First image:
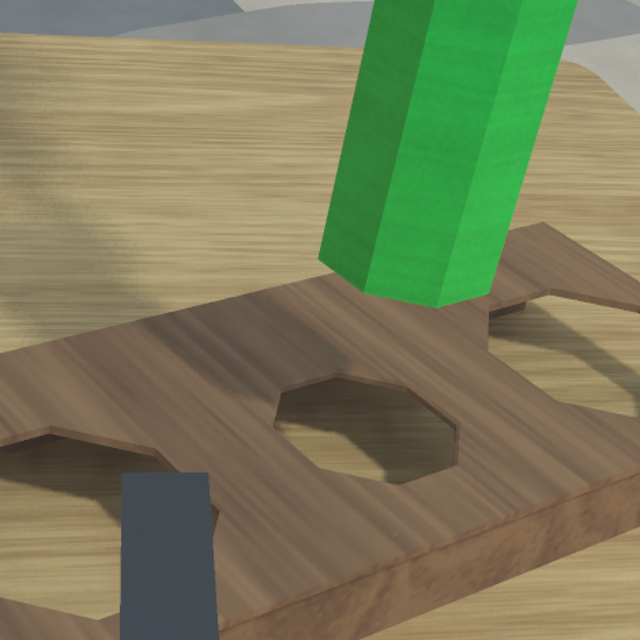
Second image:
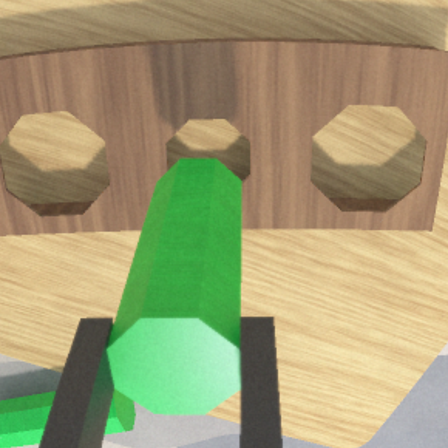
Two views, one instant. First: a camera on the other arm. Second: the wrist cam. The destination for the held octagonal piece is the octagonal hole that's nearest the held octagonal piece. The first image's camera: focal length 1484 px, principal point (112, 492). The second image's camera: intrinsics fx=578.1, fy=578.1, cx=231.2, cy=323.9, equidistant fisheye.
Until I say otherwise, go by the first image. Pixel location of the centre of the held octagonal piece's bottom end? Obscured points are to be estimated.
(404, 259)

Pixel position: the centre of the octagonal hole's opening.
(366, 423)

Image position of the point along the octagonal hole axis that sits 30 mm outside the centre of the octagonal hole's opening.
(405, 277)

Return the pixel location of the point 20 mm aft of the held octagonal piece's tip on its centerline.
(434, 147)

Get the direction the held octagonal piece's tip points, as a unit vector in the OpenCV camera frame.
[-0.11, 0.78, 0.61]

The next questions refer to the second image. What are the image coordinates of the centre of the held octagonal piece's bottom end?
(199, 197)

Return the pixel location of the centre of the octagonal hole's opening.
(208, 159)

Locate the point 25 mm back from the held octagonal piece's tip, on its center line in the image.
(194, 233)

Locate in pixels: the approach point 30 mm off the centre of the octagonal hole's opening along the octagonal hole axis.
(203, 192)

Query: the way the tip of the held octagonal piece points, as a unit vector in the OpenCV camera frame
[0.02, -0.62, 0.78]

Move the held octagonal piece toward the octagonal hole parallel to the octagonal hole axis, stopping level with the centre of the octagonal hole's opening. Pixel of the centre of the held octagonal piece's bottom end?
(205, 159)

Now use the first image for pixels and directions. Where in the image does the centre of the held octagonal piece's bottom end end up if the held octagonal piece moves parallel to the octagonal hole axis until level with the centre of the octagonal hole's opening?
(361, 425)

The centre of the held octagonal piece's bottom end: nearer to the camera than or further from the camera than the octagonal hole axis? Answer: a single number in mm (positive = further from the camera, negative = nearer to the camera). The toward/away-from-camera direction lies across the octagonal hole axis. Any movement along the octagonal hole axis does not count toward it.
-0.9

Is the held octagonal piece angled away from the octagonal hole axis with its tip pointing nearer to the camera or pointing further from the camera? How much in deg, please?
0.2 degrees further
